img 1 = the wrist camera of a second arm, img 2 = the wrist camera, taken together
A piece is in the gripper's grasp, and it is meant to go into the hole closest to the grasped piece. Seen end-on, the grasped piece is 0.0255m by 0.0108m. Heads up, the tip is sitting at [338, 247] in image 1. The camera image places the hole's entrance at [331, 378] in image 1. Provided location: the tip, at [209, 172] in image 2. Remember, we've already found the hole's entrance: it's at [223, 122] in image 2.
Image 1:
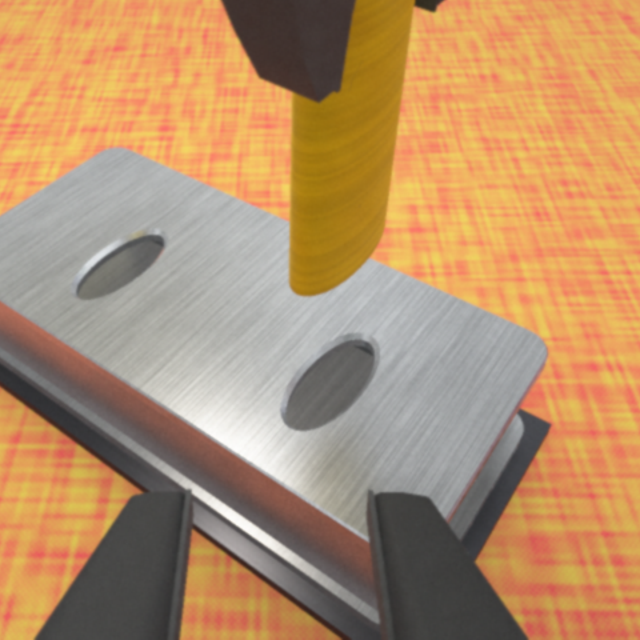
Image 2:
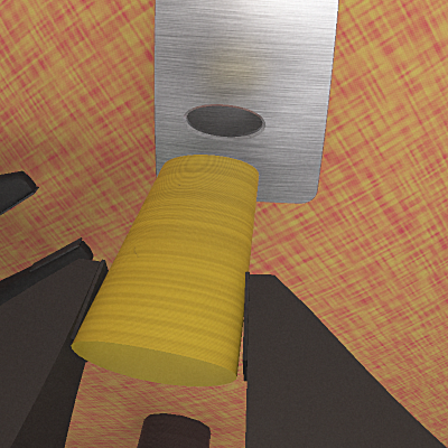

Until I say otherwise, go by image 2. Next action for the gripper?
Swing the piece's tail end 2° toward the viewer, pivoting on its tip. Twist it 3° clockwise, as seen from its tail end. Then slide it straight in.
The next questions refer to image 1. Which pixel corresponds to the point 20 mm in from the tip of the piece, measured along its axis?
[346, 147]
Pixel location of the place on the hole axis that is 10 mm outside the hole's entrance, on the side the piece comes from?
[333, 343]
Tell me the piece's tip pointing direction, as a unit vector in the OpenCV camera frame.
[0.02, 0.73, 0.68]
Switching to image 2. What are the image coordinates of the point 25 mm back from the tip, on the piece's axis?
[191, 233]
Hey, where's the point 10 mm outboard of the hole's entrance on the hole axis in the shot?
[220, 135]
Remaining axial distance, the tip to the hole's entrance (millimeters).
33.8 mm
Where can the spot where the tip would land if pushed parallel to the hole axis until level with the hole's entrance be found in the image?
[223, 122]
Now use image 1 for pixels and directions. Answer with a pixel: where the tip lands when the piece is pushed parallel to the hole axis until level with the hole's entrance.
[331, 379]
